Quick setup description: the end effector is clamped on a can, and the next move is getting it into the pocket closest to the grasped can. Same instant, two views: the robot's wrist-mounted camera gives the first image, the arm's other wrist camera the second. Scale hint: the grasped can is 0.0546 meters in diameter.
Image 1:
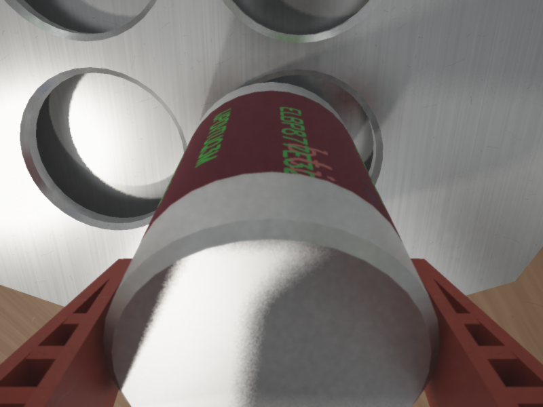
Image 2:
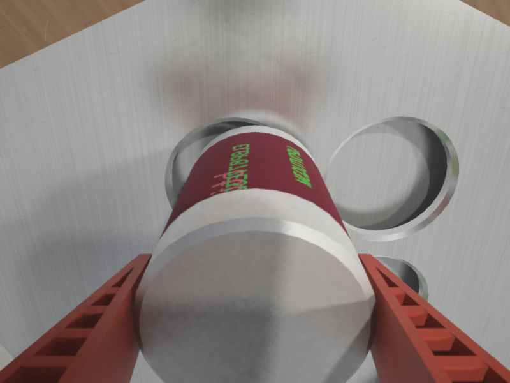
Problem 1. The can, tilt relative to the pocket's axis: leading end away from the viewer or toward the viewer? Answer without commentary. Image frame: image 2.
away
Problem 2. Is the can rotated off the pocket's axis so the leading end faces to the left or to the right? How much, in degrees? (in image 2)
right, 2.0°
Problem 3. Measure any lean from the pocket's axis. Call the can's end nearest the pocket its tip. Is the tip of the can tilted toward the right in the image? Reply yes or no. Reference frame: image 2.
yes
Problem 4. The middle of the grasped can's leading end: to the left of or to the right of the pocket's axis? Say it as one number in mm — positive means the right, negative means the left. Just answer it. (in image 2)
8
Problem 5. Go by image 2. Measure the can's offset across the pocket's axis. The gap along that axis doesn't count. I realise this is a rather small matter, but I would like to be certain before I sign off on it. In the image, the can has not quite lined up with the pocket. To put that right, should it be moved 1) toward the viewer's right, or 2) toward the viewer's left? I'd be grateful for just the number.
2
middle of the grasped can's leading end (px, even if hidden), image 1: (271, 162)
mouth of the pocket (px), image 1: (296, 158)
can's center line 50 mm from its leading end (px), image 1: (271, 243)
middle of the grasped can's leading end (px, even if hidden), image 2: (255, 188)
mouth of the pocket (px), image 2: (234, 185)
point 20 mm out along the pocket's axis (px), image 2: (234, 207)
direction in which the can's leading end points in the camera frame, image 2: [0.00, -0.37, 0.93]
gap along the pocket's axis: 4 mm
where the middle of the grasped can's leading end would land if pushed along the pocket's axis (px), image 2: (254, 184)
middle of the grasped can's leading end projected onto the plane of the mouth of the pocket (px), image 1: (271, 158)
